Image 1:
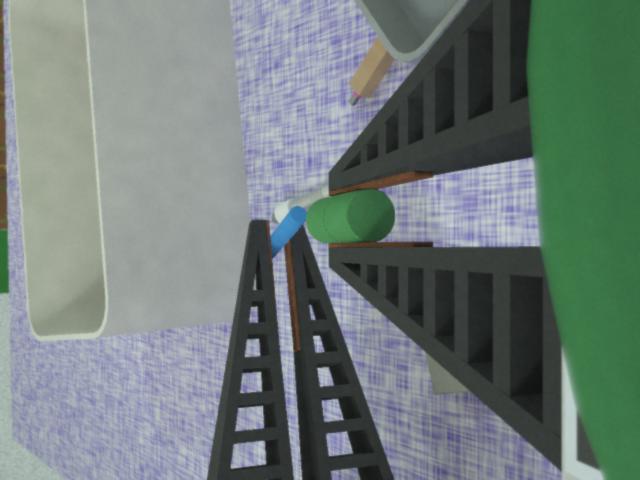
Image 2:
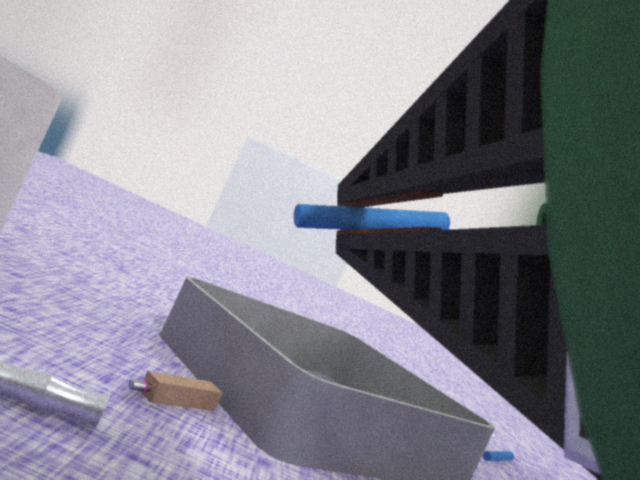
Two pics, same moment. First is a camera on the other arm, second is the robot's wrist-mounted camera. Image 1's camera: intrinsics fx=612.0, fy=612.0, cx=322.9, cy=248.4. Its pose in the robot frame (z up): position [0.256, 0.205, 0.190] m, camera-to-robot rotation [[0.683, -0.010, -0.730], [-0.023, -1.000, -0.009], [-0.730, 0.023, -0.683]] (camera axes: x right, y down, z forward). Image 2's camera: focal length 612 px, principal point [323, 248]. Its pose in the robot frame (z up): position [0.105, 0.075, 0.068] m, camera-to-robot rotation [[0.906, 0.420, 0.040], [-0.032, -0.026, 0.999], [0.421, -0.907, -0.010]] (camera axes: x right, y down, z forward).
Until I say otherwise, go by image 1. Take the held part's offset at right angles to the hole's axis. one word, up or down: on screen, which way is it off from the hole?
up
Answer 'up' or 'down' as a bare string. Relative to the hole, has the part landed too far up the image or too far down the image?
up
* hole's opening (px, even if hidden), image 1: [327, 220]
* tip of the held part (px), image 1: [298, 214]
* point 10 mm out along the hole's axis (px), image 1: [313, 222]
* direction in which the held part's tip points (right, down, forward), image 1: [0.33, -0.31, -0.89]
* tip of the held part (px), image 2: [445, 223]
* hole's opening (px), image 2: [544, 225]
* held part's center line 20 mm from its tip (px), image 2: [364, 219]
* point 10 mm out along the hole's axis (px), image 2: [500, 224]
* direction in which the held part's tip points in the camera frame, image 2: [0.94, 0.03, 0.34]
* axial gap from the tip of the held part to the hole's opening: 22 mm
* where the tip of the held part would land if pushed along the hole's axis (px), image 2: [540, 226]
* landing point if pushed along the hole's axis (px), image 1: [328, 209]
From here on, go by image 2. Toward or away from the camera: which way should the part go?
Toward the camera
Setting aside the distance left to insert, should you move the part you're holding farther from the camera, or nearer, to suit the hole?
Nearer
